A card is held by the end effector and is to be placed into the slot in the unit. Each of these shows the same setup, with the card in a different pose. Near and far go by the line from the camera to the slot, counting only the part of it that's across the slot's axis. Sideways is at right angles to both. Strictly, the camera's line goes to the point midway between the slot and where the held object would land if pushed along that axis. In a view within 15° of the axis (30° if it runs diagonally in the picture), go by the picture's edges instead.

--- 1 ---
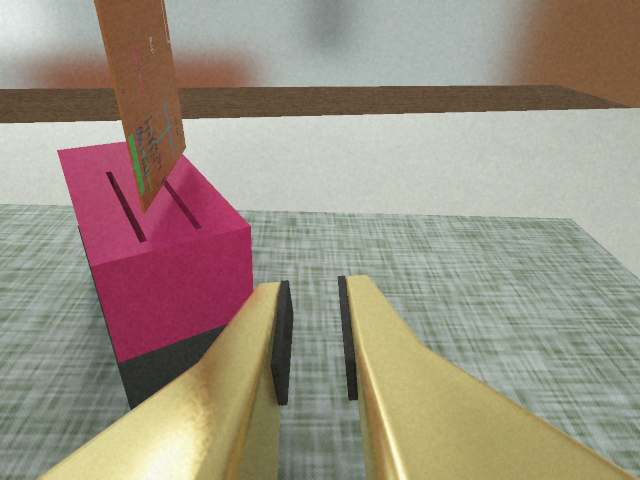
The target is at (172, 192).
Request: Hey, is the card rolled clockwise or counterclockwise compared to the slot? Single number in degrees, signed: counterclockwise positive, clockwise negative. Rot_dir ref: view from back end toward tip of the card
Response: -29.8
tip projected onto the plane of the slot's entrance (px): (169, 186)
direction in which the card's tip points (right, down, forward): [-0.02, 0.84, 0.54]

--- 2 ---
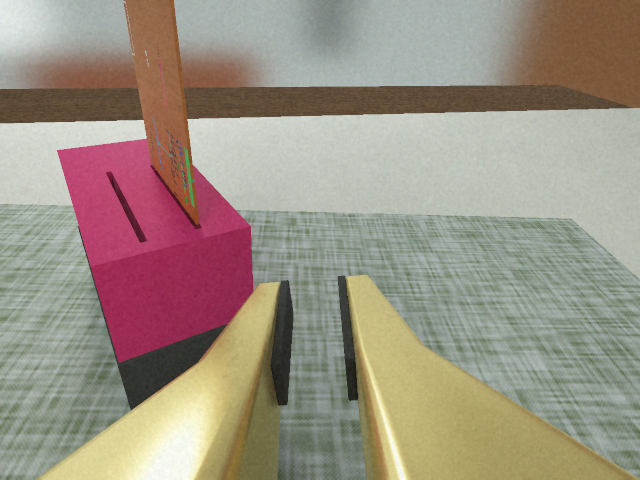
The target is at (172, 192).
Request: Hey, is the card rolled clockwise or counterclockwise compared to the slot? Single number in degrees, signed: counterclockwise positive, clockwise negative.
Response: 0.0
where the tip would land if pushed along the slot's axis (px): (172, 192)
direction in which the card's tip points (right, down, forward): [-0.05, 0.85, 0.53]

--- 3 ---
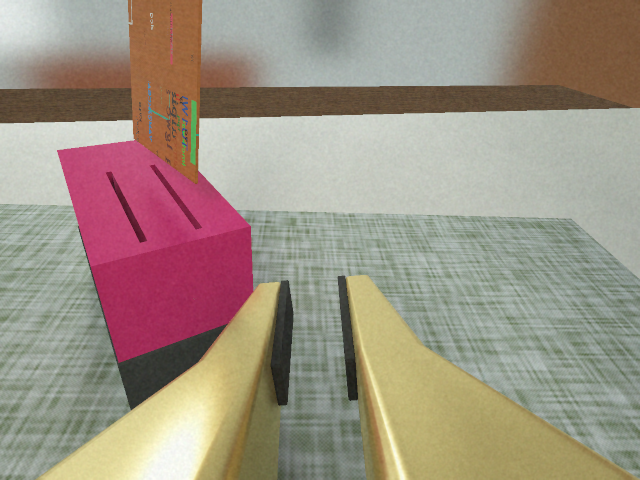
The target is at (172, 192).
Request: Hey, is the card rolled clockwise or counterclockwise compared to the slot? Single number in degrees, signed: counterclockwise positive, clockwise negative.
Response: 6.3
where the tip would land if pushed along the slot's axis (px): (166, 189)
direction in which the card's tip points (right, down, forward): [-0.14, 0.90, 0.41]

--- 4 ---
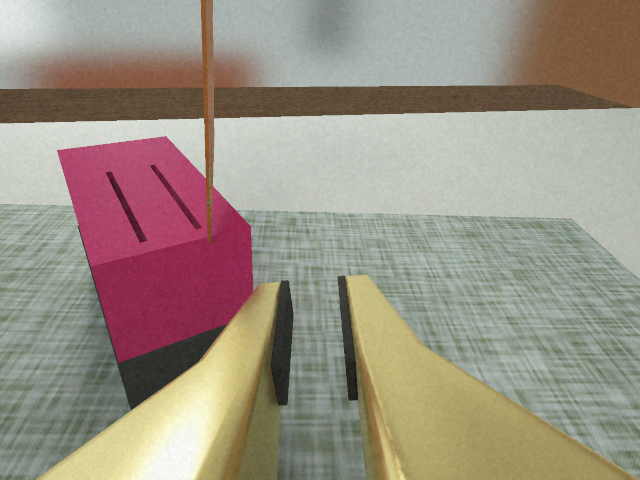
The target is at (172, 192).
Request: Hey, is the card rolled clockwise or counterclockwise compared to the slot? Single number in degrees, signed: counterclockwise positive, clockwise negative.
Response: -22.0
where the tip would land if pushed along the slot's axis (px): (213, 201)
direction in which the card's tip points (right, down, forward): [-0.15, 0.73, 0.67]

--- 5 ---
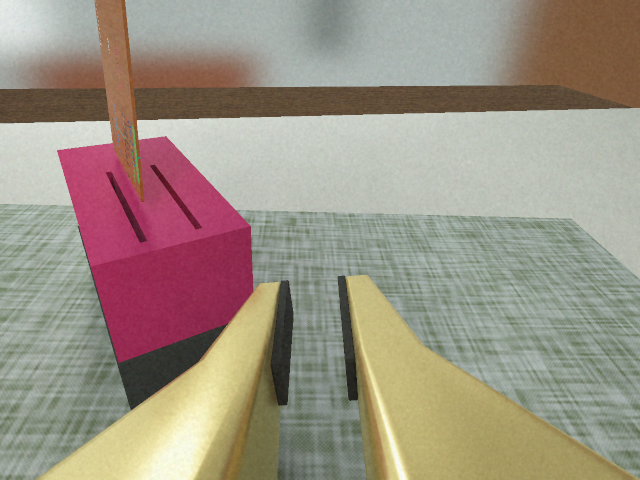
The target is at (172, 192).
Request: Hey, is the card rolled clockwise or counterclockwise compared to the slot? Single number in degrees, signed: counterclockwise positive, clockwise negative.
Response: -1.2
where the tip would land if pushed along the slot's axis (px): (128, 178)
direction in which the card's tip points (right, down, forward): [-0.11, 0.87, 0.48]
